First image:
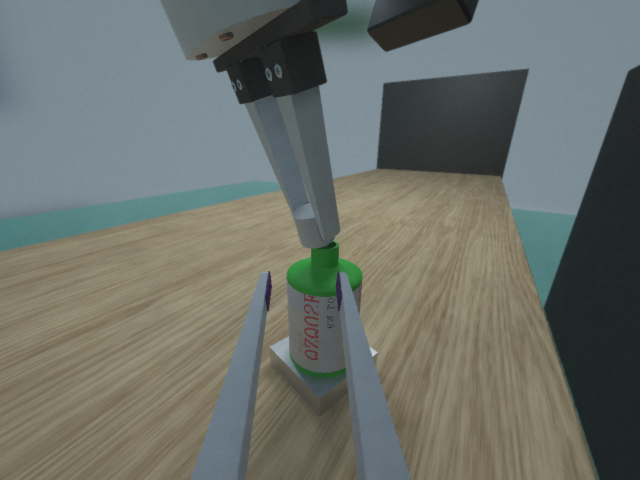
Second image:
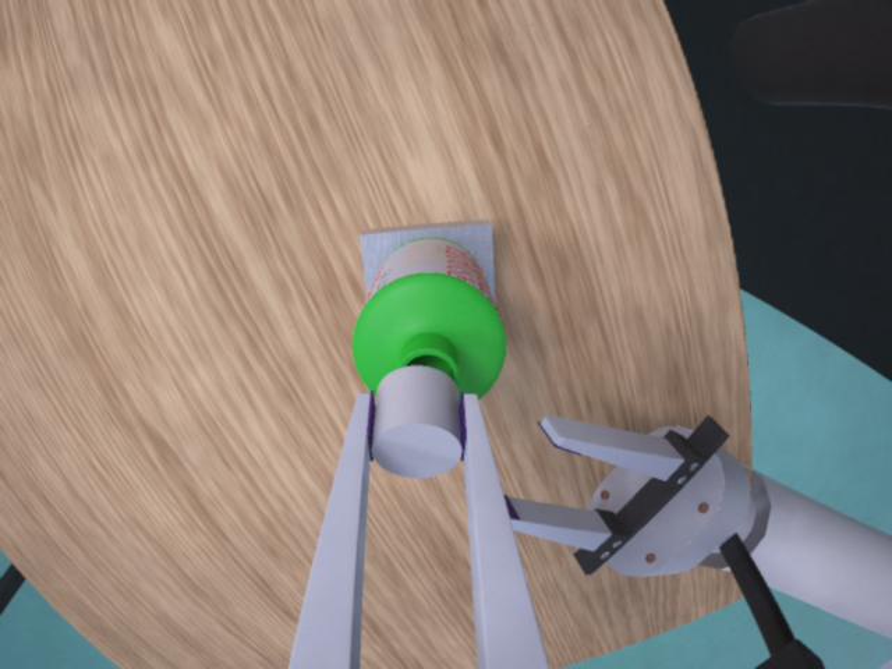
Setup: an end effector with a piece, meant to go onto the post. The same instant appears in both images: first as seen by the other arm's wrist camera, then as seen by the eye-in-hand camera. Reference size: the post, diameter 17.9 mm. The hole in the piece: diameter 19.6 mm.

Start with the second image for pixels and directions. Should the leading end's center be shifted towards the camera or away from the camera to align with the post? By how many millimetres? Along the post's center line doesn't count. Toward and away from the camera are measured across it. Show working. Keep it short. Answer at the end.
The second image: leading end at (417, 394), post at (428, 378)
The first image: leading end at (318, 238), post at (325, 244)
Let g be the gap along the axis, d the offset away from the second image's camera, and s the offset to the right in the second image
s ≈ -2.7 mm
In the second image it looks 4.7 mm out along the axis: 0.45 g + 0.89 d + 0.02 s = 4.7
In the first image it looks 3.3 mm out along the axis: 0.93 g - 0.21 d - 0.29 s = 3.3
Solving: g = 3.5 mm, d = 3.6 mm
Answer: Towards, 3.6 mm
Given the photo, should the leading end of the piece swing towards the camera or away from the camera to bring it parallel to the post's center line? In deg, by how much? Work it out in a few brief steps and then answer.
Leading end at (417, 394)
20 mm back along its center line: (416, 452)
If it were straight, that would be at (415, 434)
The difference has a component of 19.5 px away from the camera
At about 3.34 px/mm, that's 19.5 / 3.34 = 5.8 mm
Its rear end leans asin(5.8 / 20) = 17° that way, so its leading end points towards the camera
Answer: Away, 17 degrees
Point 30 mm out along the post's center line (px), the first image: (325, 196)
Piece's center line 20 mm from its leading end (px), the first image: (310, 210)
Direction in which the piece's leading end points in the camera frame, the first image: [0.22, 0.84, 0.51]
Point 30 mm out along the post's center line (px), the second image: (426, 438)
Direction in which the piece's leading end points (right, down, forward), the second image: [-0.03, -0.62, 0.78]
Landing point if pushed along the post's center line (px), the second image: (418, 389)
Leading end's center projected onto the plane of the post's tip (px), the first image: (318, 243)
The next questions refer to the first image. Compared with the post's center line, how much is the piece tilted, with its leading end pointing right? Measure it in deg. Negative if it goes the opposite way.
13
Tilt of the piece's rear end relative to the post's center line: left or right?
Left
